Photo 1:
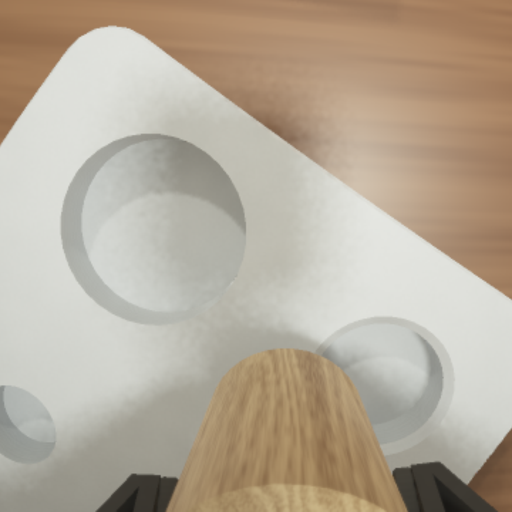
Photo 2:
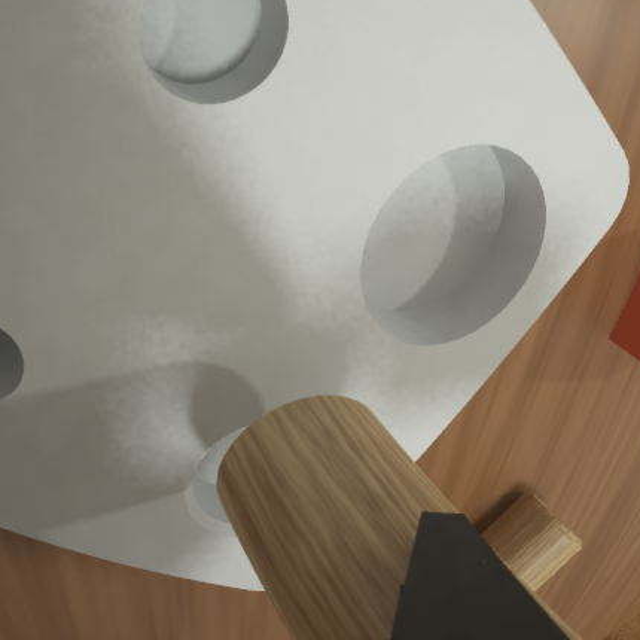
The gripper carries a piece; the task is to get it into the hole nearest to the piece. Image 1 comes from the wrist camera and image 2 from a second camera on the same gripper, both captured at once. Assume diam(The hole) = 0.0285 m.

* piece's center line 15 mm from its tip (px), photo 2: x=341, y=525
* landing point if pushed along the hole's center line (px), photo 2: x=268, y=406
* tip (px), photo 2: x=297, y=458
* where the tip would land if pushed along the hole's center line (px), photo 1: x=286, y=392
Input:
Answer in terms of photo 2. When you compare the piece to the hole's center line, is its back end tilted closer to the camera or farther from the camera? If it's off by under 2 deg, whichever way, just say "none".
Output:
none
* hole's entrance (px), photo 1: x=380, y=389
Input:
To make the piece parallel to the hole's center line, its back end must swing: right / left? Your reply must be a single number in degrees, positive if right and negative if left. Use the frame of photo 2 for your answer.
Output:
-2
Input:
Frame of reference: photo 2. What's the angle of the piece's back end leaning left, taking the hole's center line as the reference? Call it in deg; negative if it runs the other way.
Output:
-2
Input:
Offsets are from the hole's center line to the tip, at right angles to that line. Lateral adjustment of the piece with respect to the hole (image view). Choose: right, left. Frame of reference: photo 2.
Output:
Left
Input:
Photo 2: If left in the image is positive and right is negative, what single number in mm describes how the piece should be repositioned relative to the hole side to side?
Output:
+6.8 mm
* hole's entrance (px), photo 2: x=266, y=483
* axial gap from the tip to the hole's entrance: 13.4 mm
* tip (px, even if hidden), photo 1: x=286, y=416
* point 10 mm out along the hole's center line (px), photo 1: x=388, y=405
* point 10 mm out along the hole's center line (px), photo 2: x=285, y=520
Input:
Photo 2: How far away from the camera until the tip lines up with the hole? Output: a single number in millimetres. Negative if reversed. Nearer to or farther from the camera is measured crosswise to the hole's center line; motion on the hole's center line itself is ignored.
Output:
18.3
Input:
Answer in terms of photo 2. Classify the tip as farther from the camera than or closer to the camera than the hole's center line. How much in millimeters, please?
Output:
18.3 mm closer
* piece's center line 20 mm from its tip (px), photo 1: x=286, y=459
